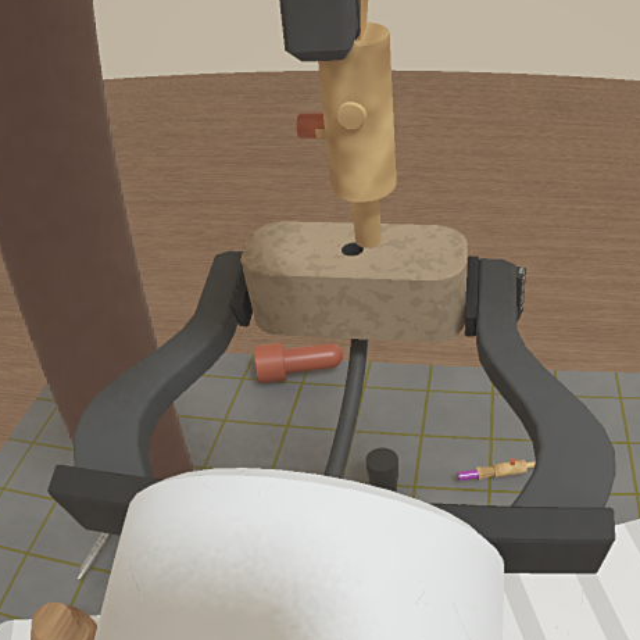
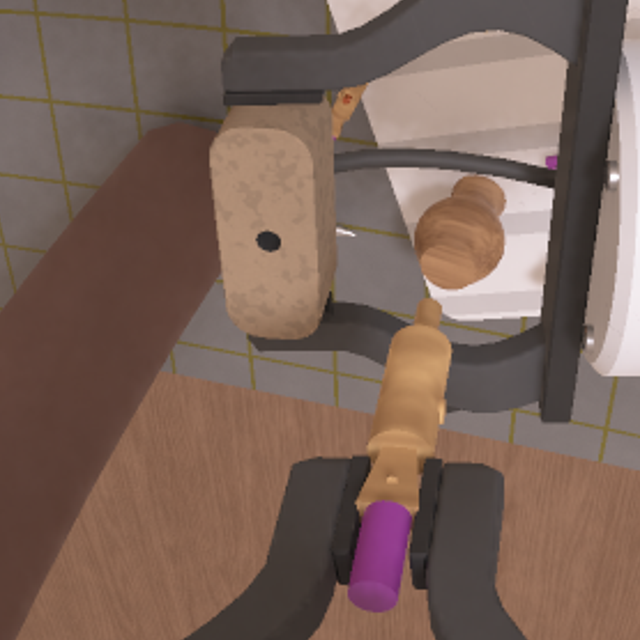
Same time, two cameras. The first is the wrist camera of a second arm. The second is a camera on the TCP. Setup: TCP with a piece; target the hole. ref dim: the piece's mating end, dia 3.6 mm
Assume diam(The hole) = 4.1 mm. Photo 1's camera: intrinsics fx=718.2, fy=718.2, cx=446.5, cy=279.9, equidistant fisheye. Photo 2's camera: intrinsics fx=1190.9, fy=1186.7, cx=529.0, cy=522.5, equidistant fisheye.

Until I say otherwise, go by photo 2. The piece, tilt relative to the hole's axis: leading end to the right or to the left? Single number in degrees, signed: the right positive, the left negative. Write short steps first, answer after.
Leading end at (429, 307)
50 mm back along its center line: (375, 582)
If it were straight, that would be at (375, 582)
The difference has a component of 0.0 px to the right
At about 8.69 px/mm, that's 0.0 / 8.69 = 0.0 mm
Its rear end leans asin(0.0 / 50) = 0° that way
Answer: 0

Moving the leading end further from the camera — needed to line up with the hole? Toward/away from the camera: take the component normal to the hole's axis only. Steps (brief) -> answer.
Photo 2: leading end at (429, 307), hole at (268, 241)
Photo 1: leading end at (368, 240), hole at (352, 249)
Let g be the gap along the axis, d the offset away from photo 2's camera, and s the offset to the right in photo 2
s ≈ 26.8 mm
In photo 2 it looks 0.5 mm out along the axis: 0.63 g + 0.78 d - 0.08 s = 0.5
In photo 1 it looks 2.3 mm across the axis (right is positive): -0.88 d - 0.47 s = 2.3
Solving: g = 25.2 mm, d = -16.9 mm
Answer: Yes

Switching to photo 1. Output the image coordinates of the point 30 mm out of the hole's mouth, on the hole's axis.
(338, 108)

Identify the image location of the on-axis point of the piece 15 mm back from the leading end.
(360, 143)

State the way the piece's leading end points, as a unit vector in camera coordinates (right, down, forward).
[0.00, 0.77, 0.64]

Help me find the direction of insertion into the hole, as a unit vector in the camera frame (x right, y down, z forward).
[0.00, 0.77, 0.64]

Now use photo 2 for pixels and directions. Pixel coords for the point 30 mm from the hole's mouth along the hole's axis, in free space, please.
(223, 359)

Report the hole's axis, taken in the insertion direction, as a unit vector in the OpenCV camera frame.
[0.07, -0.75, 0.65]

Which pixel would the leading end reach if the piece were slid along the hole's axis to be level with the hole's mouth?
(450, 209)

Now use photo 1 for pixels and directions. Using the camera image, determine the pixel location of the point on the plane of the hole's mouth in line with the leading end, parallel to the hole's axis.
(380, 367)
